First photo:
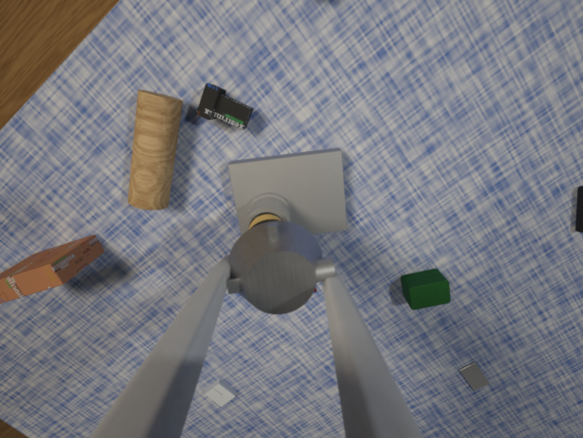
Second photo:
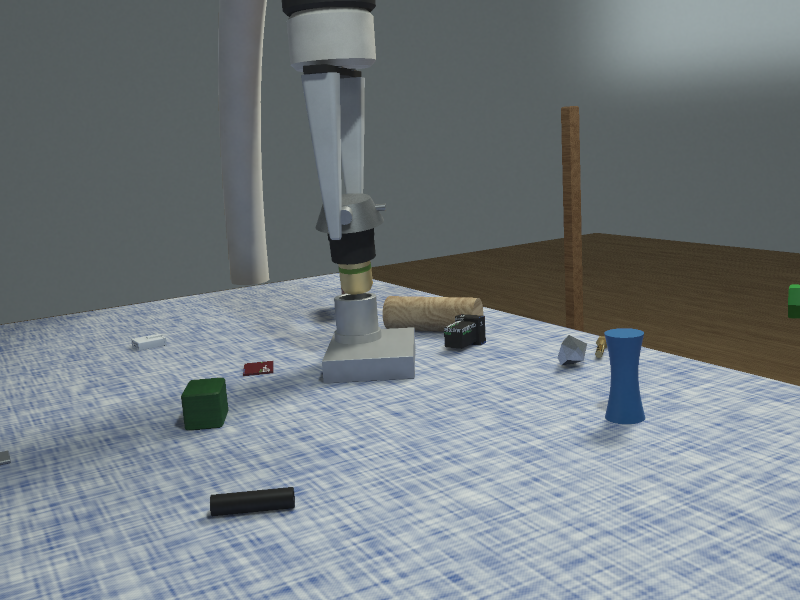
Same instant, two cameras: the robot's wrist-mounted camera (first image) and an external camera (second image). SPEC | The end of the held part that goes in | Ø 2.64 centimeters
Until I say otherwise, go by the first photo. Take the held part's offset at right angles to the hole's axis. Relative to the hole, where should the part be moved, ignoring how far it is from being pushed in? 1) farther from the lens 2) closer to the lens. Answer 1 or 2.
1

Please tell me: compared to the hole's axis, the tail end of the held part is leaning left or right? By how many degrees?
right, 9°

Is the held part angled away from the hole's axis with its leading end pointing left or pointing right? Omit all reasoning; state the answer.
left
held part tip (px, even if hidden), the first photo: (266, 229)
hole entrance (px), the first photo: (267, 229)
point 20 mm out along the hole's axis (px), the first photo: (265, 240)
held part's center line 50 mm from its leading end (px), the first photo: (274, 260)
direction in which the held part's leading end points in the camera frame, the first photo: [-0.17, -0.34, 0.93]
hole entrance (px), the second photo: (355, 296)
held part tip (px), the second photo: (357, 289)
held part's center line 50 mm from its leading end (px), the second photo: (350, 231)
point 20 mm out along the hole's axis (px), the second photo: (353, 272)
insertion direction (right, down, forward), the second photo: [0.06, 0.98, 0.20]
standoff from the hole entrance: 5.7 mm
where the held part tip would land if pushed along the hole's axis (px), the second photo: (358, 296)
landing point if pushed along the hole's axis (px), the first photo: (267, 226)

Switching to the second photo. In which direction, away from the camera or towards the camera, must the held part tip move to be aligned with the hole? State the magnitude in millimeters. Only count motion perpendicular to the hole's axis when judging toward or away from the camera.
away, 0.4 mm

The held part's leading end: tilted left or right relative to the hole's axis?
right

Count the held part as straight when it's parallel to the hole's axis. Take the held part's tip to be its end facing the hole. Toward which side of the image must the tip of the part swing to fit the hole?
Left
